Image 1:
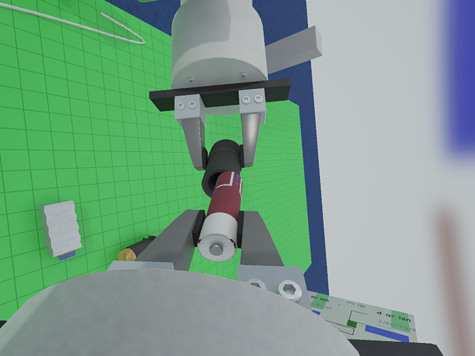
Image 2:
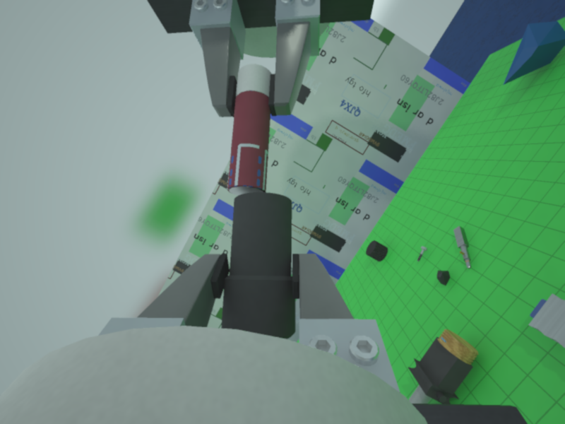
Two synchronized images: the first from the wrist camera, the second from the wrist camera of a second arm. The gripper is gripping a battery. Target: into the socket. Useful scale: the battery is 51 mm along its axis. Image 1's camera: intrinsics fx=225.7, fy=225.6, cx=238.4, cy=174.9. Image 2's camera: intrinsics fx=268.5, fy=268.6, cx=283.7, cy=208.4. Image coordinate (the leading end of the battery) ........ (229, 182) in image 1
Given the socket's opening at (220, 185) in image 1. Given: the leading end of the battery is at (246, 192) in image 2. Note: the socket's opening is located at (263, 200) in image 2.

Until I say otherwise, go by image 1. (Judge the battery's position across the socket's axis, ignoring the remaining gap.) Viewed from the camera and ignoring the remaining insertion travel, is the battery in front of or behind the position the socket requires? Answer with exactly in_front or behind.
in_front
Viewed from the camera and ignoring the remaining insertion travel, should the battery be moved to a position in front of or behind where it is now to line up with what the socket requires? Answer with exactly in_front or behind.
behind
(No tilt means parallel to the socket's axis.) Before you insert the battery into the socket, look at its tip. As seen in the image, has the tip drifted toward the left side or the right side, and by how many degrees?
The right side, 1.9 degrees
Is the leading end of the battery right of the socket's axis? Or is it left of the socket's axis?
right
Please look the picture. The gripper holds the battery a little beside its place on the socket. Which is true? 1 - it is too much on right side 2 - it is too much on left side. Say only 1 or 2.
1
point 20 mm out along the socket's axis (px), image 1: (216, 205)
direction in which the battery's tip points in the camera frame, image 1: [0.06, -0.45, 0.89]
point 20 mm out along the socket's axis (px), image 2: (264, 152)
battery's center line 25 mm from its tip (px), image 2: (251, 131)
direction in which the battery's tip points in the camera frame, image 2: [-0.04, 0.97, -0.23]
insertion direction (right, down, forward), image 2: [-0.02, 0.97, -0.25]
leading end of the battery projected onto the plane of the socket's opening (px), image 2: (246, 198)
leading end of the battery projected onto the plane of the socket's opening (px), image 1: (230, 180)
